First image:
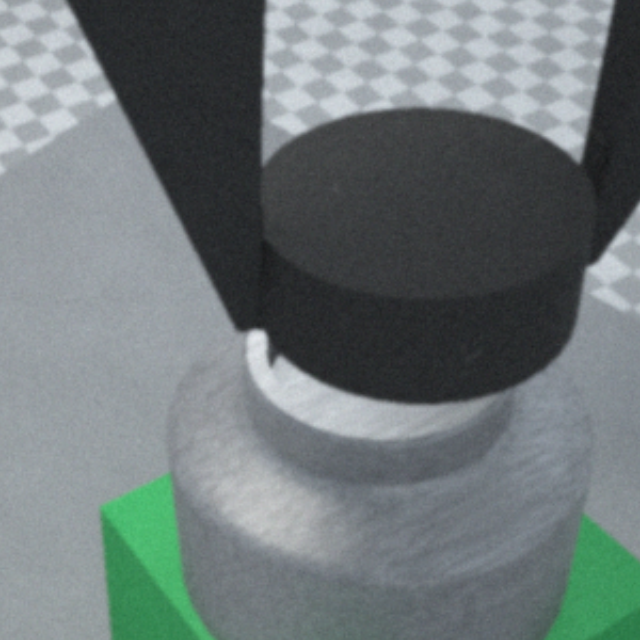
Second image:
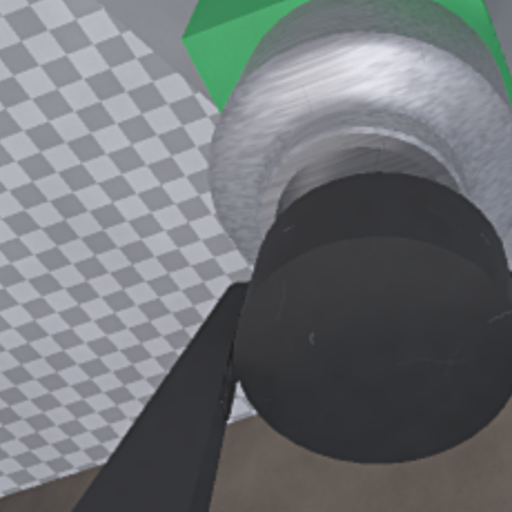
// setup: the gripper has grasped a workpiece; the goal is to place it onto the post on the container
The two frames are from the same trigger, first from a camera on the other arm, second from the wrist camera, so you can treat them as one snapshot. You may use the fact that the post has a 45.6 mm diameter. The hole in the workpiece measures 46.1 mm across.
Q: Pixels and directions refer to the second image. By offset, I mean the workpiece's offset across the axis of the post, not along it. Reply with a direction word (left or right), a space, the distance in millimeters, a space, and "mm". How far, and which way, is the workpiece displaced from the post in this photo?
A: right 4.4 mm
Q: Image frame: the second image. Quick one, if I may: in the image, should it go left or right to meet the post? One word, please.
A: left
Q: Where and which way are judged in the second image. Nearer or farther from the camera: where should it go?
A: nearer
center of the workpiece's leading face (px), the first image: (413, 298)
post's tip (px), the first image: (378, 346)
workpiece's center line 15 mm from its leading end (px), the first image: (418, 219)
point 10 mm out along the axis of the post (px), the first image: (380, 299)
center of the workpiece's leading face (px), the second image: (382, 280)
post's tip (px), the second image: (364, 225)
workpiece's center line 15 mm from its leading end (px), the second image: (380, 338)
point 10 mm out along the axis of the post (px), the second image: (361, 255)
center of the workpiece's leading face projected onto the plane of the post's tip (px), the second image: (384, 241)
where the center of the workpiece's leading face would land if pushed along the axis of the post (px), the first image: (409, 358)
